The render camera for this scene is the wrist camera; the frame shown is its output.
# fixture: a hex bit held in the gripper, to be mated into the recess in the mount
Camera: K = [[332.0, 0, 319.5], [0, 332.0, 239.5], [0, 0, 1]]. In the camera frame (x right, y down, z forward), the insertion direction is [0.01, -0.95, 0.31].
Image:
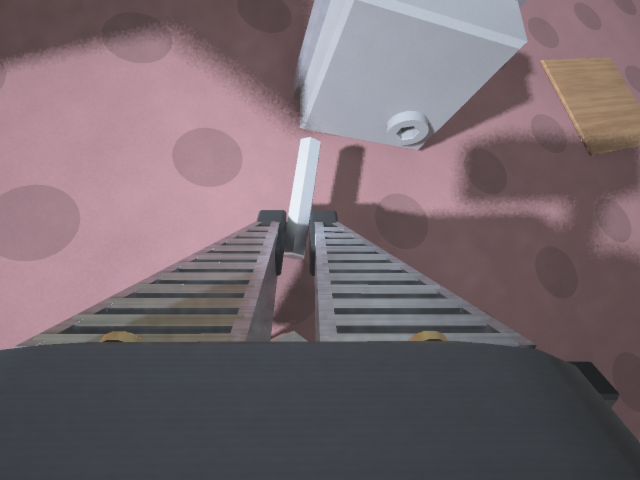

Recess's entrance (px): (407, 133)
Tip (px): (310, 142)
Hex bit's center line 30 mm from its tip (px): (297, 226)
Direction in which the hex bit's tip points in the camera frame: [0.13, -0.96, 0.27]
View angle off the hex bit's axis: 59°
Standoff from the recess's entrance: 13.1 mm
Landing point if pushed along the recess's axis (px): (311, 110)
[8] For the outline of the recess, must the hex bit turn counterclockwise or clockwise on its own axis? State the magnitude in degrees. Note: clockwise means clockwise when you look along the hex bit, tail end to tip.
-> Clockwise, 15°
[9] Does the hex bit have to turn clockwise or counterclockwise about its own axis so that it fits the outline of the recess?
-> Clockwise
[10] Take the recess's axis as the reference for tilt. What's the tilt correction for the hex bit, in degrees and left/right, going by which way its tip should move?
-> 7° left
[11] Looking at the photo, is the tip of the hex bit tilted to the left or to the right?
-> To the right.
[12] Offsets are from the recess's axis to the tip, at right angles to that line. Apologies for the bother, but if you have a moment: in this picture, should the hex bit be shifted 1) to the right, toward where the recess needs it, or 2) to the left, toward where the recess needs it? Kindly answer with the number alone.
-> 1
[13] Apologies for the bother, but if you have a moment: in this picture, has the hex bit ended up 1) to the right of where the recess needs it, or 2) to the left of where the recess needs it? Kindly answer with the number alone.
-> 2
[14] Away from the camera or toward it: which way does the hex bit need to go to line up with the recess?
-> away
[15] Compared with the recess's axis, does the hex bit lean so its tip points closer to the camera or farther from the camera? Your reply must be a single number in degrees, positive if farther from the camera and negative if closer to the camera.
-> -1
